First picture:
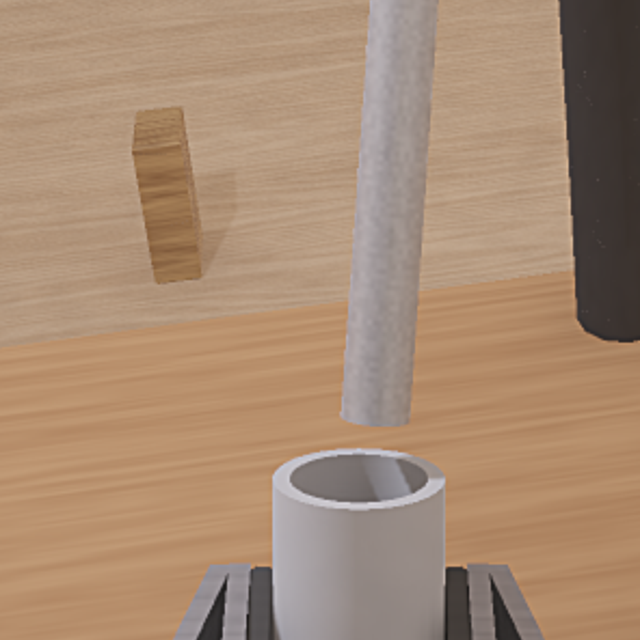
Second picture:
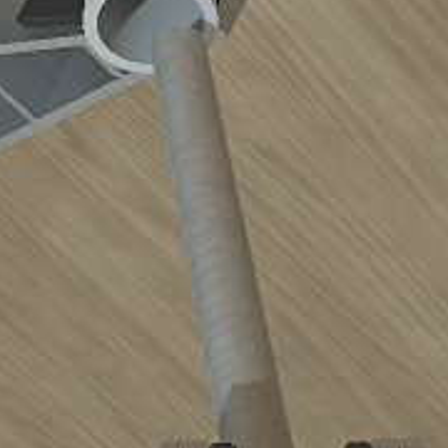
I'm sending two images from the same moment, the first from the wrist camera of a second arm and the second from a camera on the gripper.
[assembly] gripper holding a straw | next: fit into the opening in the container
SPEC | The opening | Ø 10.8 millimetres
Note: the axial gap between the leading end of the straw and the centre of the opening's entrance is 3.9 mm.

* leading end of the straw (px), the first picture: [375, 418]
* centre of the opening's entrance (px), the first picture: [358, 477]
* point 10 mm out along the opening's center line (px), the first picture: [358, 350]
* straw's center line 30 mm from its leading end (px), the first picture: [401, 42]
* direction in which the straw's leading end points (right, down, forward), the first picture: [-0.07, 1.00, -0.06]
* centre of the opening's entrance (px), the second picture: [150, 24]
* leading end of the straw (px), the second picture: [177, 47]
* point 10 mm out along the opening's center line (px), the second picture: [151, 94]
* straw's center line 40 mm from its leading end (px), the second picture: [244, 387]
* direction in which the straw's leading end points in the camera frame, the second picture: [-0.14, -0.58, 0.80]
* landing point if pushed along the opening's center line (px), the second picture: [177, 21]
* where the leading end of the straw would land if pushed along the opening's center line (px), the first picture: [375, 467]

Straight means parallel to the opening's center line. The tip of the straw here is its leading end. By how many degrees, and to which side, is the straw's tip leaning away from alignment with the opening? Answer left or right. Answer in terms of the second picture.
7 degrees, left

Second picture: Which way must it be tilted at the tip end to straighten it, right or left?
right

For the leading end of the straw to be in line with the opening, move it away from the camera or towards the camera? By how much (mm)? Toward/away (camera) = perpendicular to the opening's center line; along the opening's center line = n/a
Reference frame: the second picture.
away, 0.3 mm

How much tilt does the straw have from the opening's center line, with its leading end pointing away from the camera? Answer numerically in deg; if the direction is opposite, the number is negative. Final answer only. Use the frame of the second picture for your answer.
0

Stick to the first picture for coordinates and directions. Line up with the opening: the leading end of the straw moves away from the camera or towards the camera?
towards

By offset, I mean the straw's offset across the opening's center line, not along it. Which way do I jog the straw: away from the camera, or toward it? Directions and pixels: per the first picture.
toward
